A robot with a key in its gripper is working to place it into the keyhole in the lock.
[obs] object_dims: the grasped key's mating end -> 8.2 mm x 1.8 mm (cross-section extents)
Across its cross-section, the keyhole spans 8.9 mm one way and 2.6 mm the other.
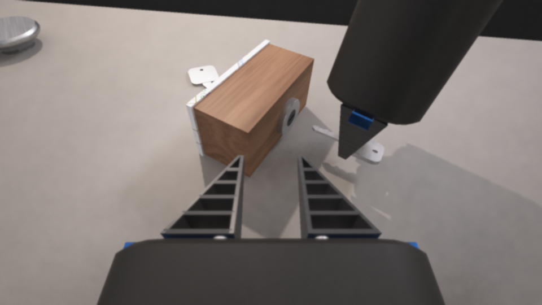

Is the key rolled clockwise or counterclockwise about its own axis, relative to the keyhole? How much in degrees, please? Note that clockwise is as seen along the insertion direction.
Hard to tell from this view: somewhere between 21.0° clockwise and 22.0° counterclockwise. A closer look or another angle would help.
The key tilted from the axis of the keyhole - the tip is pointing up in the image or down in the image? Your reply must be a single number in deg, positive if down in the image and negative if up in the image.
0.0
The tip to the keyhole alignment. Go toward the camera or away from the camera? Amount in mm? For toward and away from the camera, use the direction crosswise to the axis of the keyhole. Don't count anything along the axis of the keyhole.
Unclear from this view: probably between 9.0 mm toward and 3.0 mm away. I'd look again from closer, or from another side.
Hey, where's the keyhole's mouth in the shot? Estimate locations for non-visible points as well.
(291, 117)
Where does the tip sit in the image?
(312, 126)
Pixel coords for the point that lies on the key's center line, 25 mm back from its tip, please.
(343, 139)
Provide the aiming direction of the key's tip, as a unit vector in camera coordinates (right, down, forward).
[-0.86, -0.41, 0.29]
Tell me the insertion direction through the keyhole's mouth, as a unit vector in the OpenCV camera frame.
[-0.86, -0.41, 0.29]
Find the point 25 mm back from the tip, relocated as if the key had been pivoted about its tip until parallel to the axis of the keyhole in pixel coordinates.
(343, 139)
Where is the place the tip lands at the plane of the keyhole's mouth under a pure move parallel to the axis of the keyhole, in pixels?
(291, 117)
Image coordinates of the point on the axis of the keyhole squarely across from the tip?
(312, 126)
